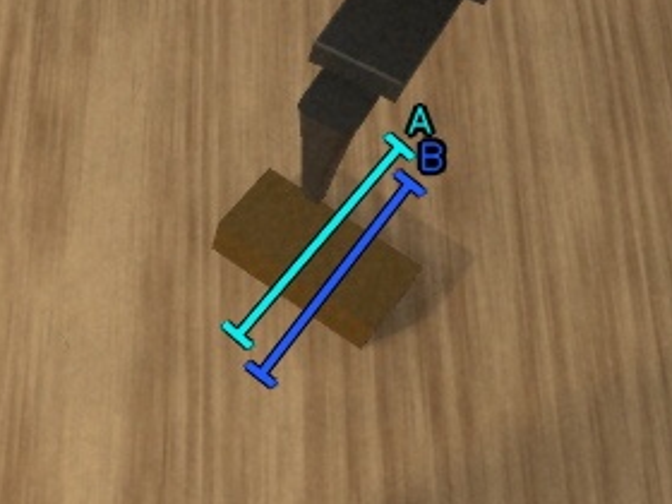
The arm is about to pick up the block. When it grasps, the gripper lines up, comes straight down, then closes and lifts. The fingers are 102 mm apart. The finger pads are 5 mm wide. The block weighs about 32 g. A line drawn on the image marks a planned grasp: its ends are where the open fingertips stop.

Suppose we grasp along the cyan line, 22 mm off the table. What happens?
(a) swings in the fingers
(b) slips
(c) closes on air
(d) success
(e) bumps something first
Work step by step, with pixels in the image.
Open fingertips: (237, 335) and (399, 146)
Way in: clear.
Between the pads: nothing. They close 6 mm short of it.
Answer: c
